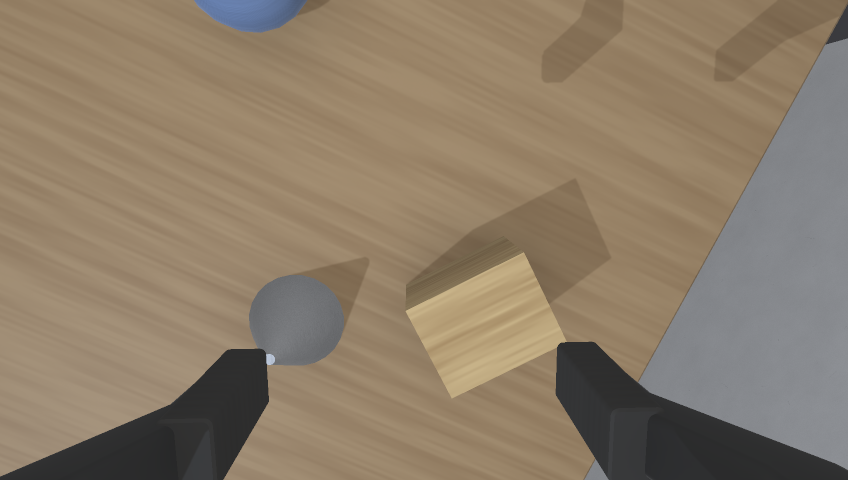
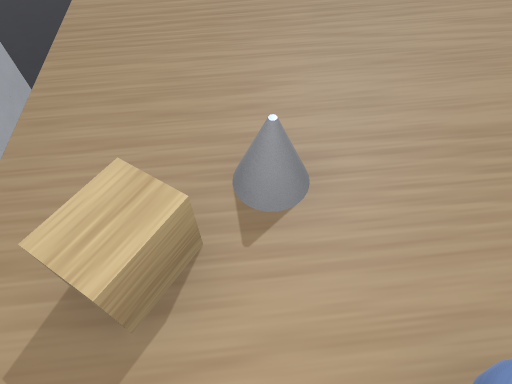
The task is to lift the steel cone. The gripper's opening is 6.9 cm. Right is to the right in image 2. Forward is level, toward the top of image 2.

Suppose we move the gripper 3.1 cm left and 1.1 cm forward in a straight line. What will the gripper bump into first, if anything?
Nothing
